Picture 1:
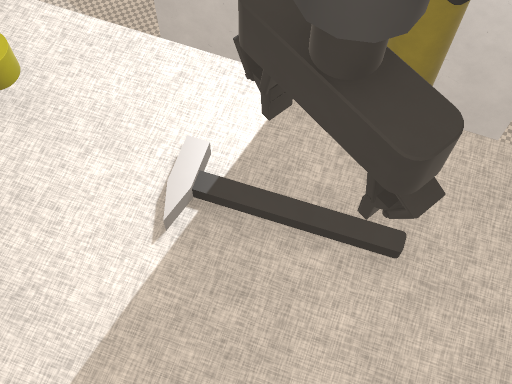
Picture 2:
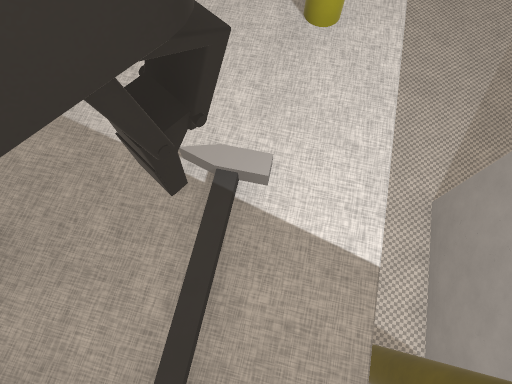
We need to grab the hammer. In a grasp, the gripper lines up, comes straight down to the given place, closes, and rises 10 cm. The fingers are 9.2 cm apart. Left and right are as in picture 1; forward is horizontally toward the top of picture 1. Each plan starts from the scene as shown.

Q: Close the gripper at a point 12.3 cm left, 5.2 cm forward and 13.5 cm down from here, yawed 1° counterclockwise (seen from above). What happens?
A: The fingers miss it, and close on air.

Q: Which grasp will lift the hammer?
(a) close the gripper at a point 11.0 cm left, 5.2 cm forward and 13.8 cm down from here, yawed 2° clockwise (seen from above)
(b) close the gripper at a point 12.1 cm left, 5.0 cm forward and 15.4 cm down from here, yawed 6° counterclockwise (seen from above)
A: (b)

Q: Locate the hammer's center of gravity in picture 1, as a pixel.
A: (199, 180)

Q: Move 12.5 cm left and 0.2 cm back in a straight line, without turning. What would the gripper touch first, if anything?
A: Nothing

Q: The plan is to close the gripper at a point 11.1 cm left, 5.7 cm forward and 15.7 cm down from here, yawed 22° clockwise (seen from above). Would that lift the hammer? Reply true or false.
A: true

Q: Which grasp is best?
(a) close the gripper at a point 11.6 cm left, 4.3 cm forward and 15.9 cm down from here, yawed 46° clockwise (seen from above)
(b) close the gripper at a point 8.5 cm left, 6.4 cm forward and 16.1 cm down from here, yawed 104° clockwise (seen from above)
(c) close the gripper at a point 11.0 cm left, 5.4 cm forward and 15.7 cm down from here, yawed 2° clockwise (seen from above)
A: (c)
